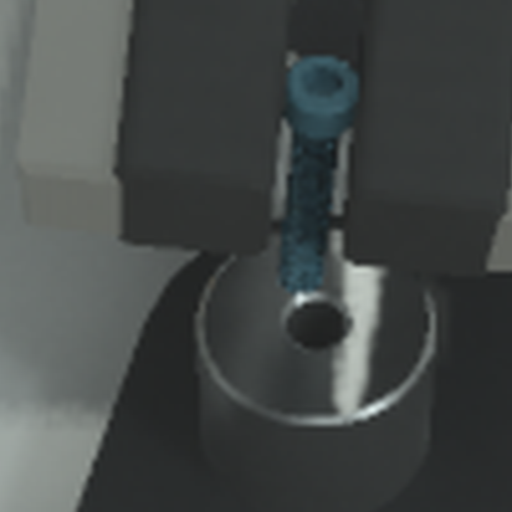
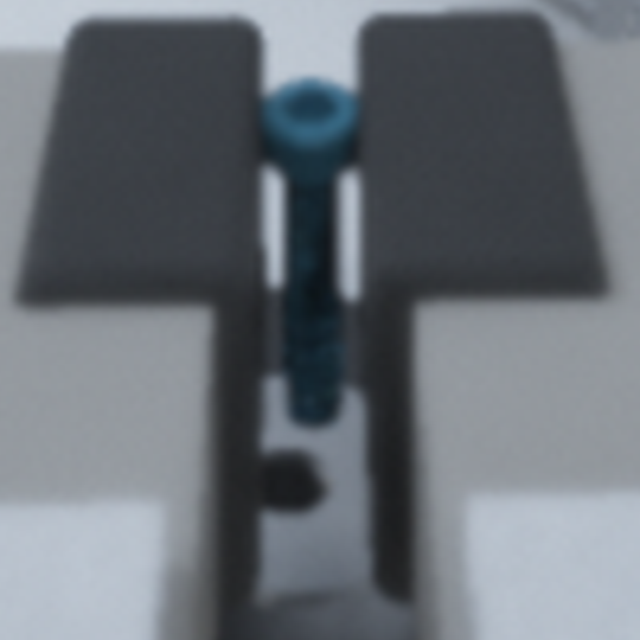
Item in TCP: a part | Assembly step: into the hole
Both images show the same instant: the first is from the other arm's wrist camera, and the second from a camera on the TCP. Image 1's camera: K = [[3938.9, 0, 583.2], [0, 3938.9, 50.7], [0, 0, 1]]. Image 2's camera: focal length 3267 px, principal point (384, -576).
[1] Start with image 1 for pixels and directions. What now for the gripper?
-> Tilt the part's rear end 4° left and 3° toward the camera, pivoting on its lower end. Move the part 1 mm right. Then push it straight in.
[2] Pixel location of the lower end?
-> (300, 276)
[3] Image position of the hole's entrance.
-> (316, 321)
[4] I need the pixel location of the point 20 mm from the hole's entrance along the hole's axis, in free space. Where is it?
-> (318, 139)
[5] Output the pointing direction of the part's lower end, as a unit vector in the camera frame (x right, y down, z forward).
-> [-0.12, 0.65, 0.75]
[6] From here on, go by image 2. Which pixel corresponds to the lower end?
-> (314, 409)
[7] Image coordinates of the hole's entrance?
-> (287, 480)
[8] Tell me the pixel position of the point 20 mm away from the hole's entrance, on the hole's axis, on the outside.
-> (308, 158)
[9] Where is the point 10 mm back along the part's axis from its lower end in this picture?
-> (312, 257)
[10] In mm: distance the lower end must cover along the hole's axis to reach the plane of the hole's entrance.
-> 5 mm
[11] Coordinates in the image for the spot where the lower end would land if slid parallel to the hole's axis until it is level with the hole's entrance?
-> (308, 483)
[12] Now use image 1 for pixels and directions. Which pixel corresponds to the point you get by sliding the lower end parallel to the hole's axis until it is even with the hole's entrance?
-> (300, 318)
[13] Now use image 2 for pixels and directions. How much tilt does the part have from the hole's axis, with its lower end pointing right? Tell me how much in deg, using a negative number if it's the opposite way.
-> 3
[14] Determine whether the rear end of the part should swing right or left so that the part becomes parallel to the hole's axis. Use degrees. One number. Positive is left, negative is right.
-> -3
